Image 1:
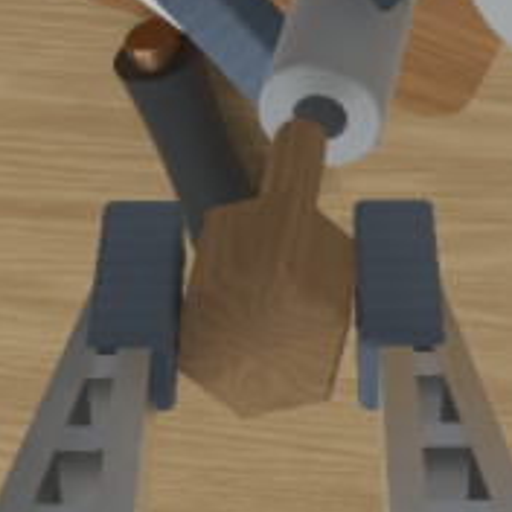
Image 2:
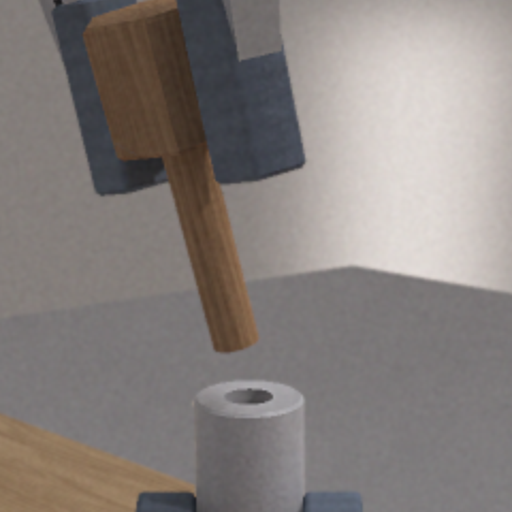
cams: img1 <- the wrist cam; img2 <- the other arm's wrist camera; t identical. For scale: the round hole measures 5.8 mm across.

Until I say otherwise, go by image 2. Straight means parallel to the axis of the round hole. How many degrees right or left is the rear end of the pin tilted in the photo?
13° left.

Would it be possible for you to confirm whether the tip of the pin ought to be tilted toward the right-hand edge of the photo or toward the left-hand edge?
It ought to be tilted toward the left-hand edge.

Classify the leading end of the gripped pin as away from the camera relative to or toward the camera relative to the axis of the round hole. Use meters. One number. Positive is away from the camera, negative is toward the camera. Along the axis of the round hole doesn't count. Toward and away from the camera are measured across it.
-0.0020

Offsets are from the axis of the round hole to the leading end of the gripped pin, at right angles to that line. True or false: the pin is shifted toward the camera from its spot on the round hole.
True

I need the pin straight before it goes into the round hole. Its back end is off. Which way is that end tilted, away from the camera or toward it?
Toward the camera.
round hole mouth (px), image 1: [320, 117]
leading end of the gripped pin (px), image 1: [300, 142]
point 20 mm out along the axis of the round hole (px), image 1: [281, 248]
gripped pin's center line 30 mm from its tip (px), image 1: [268, 299]
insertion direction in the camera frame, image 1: [0.18, -0.66, 0.73]
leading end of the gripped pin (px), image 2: [236, 343]
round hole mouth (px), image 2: [248, 396]
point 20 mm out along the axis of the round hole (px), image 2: [247, 226]
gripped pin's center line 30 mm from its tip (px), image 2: [167, 79]
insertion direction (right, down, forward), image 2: [0.00, 0.92, 0.39]
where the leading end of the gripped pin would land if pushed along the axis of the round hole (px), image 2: [237, 402]
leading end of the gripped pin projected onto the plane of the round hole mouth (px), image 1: [313, 98]

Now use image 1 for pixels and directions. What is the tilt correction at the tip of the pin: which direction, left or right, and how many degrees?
Right, 2°

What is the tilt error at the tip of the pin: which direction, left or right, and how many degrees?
Left, 2°
